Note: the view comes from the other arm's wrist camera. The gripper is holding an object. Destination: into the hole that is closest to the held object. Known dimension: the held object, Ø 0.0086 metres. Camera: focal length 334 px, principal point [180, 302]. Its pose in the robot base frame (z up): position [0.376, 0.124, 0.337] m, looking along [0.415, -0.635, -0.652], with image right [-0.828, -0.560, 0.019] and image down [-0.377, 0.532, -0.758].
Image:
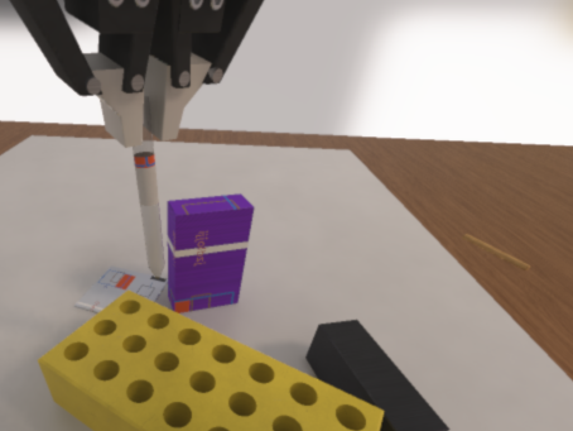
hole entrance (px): [158, 321]
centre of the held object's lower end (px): [157, 277]
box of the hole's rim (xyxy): [147, 313, 169, 329]
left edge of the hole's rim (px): [147, 321]
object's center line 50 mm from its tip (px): [146, 181]
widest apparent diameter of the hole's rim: 22 px
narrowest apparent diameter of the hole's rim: 15 px
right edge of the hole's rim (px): [169, 320]
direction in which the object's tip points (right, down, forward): [0.05, 0.79, 0.61]
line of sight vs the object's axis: 57 degrees
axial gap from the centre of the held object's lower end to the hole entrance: 26.4 mm
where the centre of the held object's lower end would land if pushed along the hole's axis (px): [159, 314]

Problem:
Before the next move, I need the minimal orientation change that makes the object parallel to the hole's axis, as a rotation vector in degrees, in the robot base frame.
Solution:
[0, -5, 0]

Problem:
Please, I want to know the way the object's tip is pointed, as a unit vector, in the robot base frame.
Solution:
[-0.09, 0.00, -1.00]

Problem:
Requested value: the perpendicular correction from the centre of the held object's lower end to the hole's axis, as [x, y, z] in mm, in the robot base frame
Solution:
[-3.0, 4.6, 0.0]

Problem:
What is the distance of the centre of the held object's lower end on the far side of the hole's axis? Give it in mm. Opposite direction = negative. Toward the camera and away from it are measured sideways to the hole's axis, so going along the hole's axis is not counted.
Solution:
5.4

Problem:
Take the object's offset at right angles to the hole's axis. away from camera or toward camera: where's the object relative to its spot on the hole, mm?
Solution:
away from camera, 5.4 mm

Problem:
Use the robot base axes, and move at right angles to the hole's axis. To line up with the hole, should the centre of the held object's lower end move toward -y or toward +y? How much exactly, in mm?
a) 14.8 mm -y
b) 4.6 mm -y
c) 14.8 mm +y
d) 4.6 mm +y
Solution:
d

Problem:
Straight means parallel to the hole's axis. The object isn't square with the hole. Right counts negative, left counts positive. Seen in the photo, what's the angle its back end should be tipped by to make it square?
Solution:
-4°

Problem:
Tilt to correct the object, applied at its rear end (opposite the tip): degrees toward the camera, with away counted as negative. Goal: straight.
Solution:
3°

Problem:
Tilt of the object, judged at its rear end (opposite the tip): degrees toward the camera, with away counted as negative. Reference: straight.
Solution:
-3°
